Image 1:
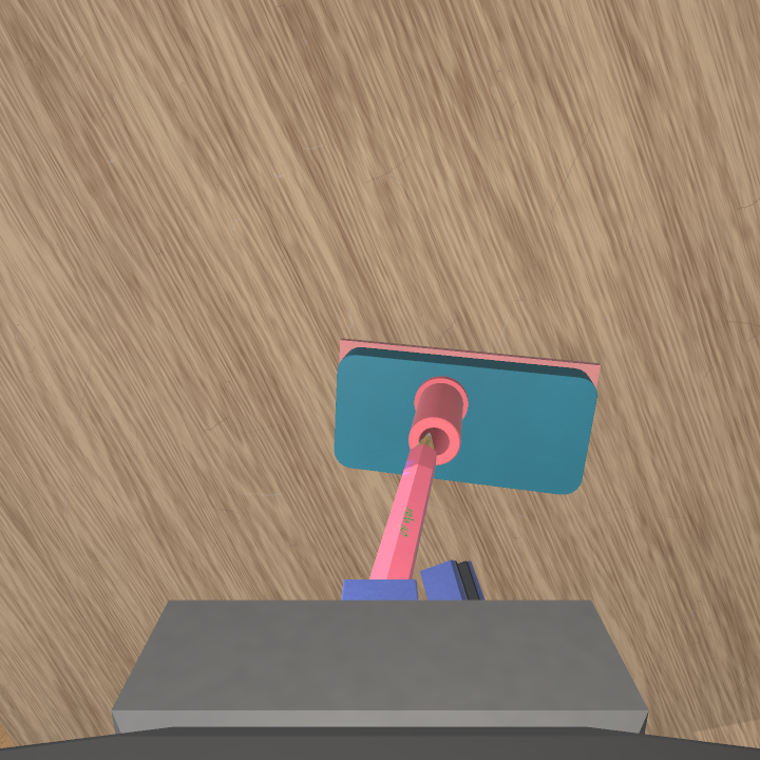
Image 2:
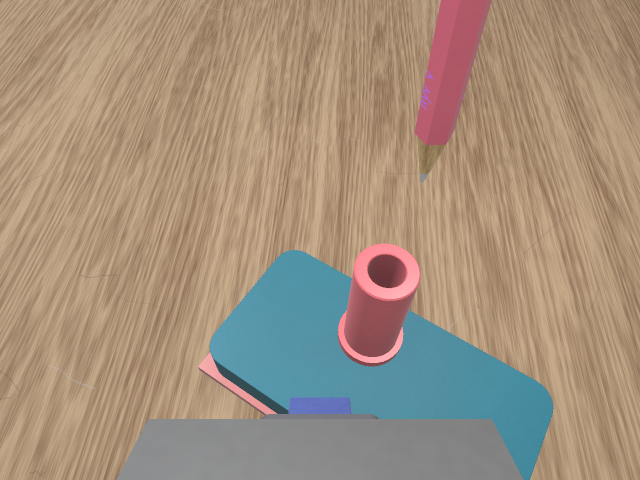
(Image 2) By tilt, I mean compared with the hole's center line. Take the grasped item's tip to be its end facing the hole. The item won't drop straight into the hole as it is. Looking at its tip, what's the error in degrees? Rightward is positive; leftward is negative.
+2°
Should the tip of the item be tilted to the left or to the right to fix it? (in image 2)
The tip should be tilted to the left.
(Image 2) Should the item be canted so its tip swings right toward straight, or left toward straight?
Left
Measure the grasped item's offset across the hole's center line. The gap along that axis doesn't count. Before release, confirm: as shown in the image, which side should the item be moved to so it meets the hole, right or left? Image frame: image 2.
Left
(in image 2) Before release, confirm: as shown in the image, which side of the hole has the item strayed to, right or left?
Right
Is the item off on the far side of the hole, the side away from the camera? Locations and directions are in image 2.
Yes
